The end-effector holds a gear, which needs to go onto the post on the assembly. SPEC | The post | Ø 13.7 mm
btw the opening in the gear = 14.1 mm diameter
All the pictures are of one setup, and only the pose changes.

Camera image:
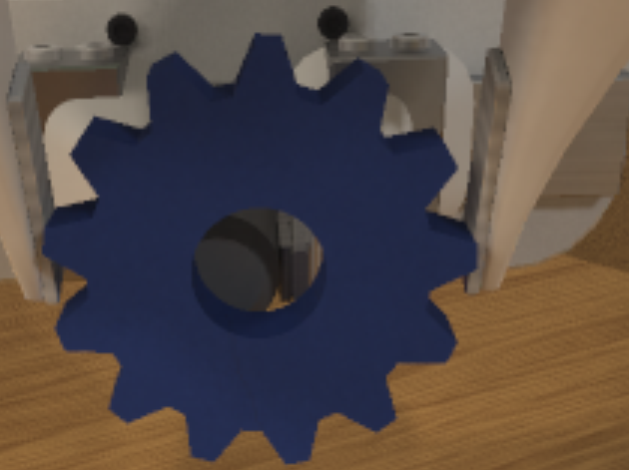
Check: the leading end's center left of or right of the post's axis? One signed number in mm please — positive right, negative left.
+4

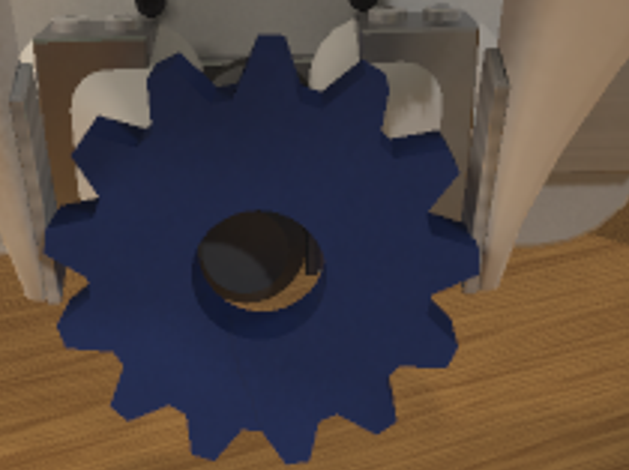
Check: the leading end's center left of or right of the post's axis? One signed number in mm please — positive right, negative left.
+2
